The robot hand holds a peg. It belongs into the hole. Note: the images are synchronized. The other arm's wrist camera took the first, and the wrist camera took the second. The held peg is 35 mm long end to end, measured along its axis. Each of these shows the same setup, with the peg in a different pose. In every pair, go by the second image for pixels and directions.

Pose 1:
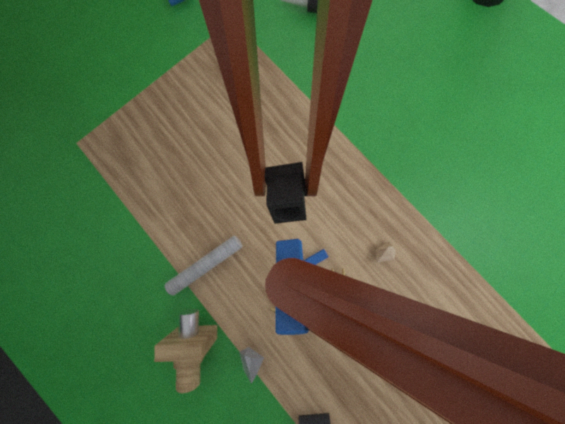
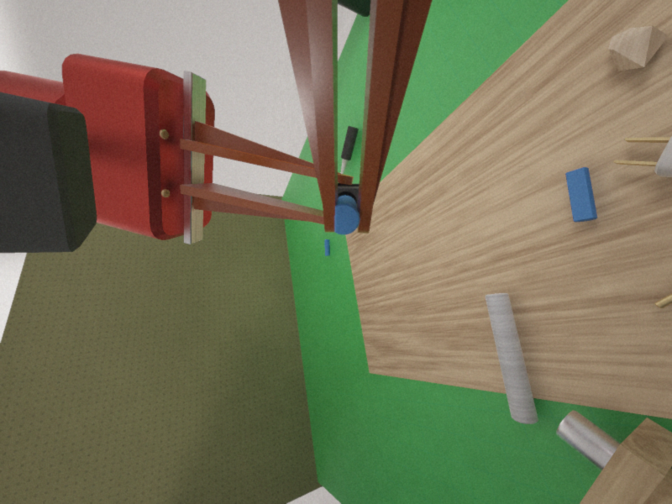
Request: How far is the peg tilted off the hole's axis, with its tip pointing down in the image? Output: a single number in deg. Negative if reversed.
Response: 0

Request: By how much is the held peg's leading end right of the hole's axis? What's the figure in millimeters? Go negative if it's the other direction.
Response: 0.0
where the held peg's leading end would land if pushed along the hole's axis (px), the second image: (345, 203)

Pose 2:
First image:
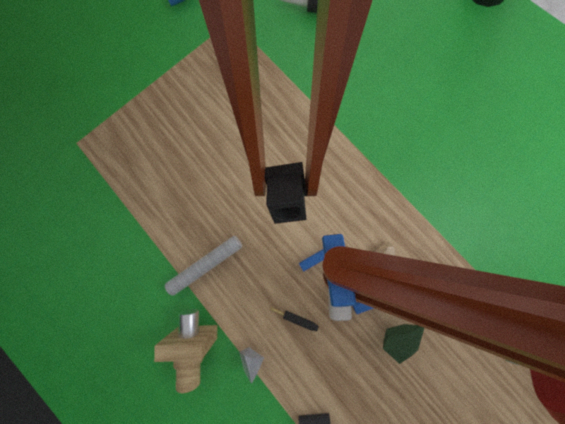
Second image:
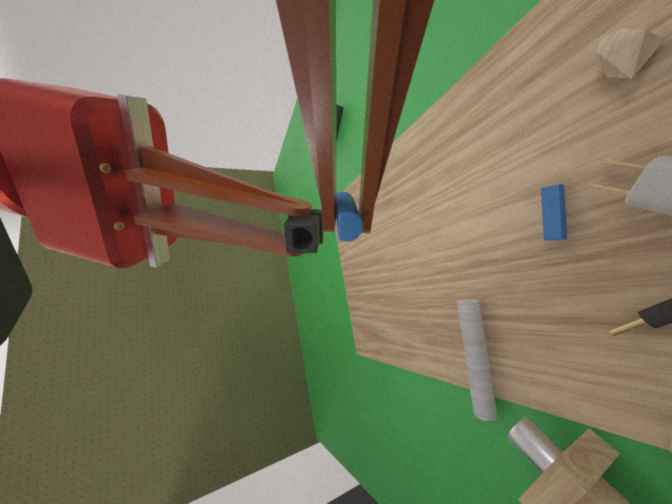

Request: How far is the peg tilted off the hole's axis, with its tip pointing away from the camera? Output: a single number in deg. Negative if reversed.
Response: 1

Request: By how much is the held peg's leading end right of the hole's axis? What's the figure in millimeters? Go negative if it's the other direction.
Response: 15.2
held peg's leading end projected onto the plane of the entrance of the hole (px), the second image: (343, 201)

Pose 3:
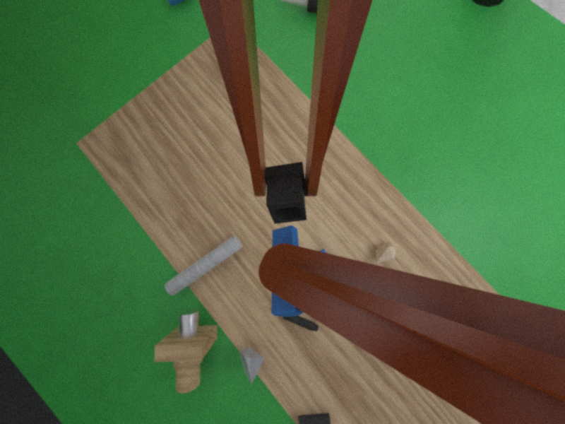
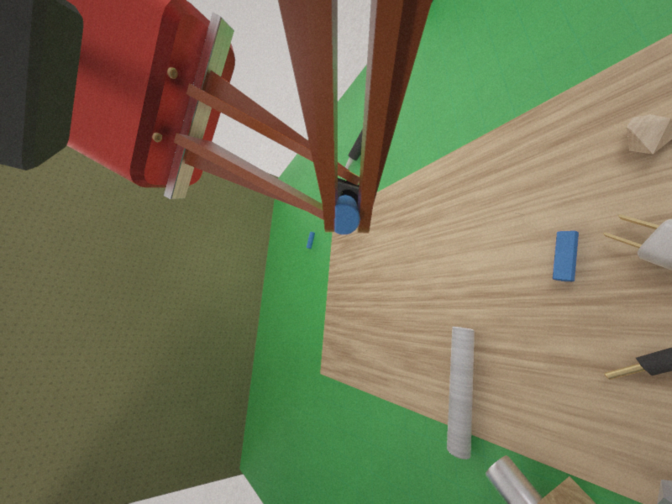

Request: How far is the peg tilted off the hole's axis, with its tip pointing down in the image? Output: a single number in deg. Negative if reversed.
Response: 0

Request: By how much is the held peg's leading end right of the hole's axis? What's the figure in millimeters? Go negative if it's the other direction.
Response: -0.9
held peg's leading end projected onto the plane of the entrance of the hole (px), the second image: (345, 204)
